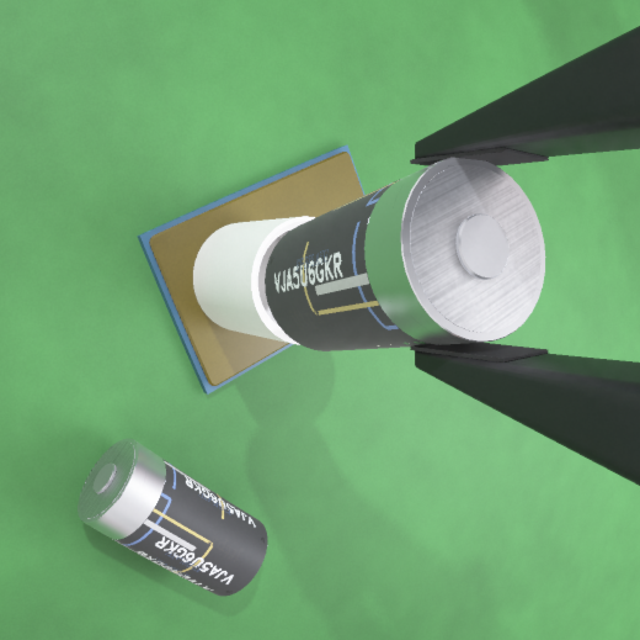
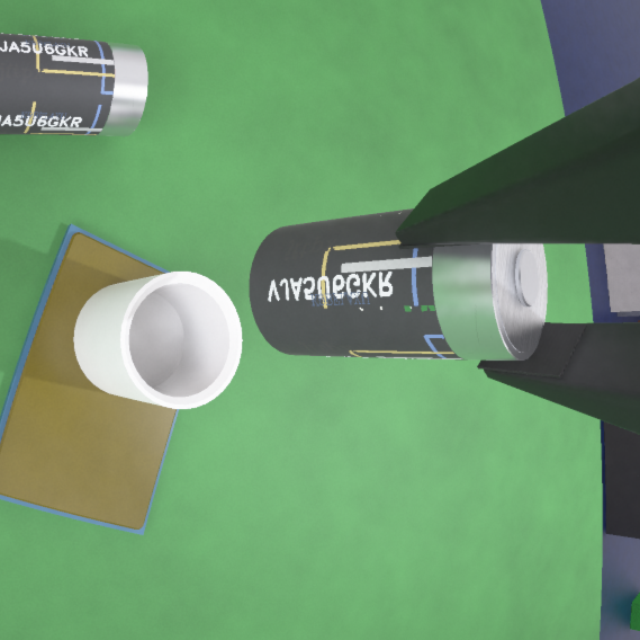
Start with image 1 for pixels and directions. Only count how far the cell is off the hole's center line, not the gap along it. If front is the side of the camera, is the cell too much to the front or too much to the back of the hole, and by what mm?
Too much to the front, 17.9 mm.

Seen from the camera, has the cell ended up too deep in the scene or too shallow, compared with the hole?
Too shallow

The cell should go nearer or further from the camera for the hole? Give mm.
Further, 17.9 mm.

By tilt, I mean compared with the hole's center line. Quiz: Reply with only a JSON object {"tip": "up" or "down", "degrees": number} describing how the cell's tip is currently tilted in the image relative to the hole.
{"tip": "down", "degrees": 8}

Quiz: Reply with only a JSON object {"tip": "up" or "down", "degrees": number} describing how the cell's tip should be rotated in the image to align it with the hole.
{"tip": "up", "degrees": 8}

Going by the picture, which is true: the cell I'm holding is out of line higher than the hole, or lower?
lower

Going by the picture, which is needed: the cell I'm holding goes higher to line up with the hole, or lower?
higher

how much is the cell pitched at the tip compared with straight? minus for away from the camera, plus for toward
-8°
